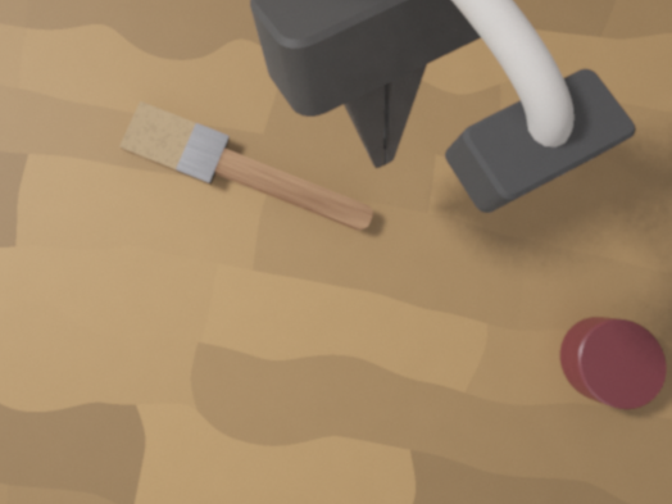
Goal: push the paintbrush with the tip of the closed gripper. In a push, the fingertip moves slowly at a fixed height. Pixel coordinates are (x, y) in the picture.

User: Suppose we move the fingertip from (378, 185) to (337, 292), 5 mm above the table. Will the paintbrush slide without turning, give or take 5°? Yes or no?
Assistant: No

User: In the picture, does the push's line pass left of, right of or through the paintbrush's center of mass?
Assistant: Right of it

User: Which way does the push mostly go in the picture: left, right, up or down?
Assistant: down
